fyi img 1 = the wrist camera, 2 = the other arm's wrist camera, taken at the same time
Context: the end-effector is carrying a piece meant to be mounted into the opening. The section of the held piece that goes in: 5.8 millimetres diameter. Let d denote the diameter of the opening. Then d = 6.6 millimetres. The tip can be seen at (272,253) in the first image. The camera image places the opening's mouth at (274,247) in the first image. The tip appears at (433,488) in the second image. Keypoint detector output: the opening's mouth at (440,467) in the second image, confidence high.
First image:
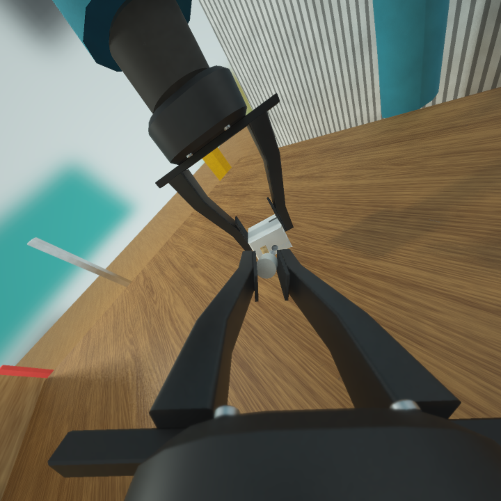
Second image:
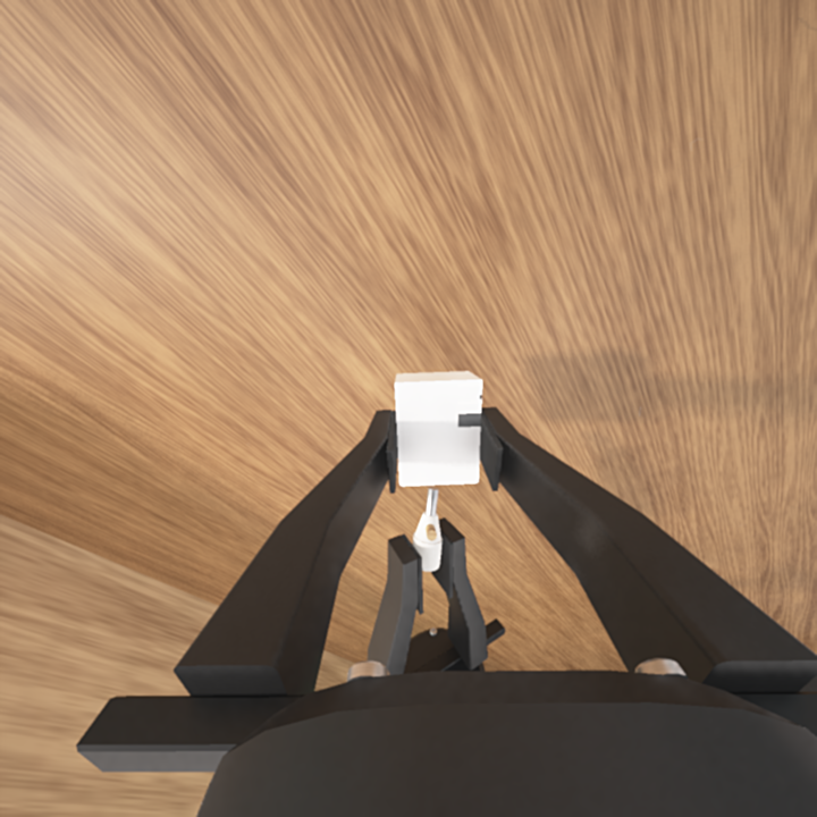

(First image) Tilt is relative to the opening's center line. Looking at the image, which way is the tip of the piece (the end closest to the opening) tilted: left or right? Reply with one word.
right
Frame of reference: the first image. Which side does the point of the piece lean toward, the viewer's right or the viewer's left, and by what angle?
The viewer's right, 10.9°
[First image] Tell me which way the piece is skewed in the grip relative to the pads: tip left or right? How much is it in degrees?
14.1° right
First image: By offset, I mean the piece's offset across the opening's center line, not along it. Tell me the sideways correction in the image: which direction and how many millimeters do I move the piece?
Right, 4 mm
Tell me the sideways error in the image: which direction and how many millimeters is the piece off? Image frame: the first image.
Left, 4 mm
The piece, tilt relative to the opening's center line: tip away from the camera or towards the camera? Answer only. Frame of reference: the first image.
away
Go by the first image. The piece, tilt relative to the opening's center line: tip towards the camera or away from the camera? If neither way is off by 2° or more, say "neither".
away
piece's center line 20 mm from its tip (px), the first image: (269,259)
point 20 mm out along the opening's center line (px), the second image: (440,500)
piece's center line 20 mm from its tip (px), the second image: (429,524)
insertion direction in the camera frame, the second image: [-0.03, -0.96, -0.27]
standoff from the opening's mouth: 11 mm
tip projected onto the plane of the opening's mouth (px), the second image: (433,469)
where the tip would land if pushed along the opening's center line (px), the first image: (271,248)
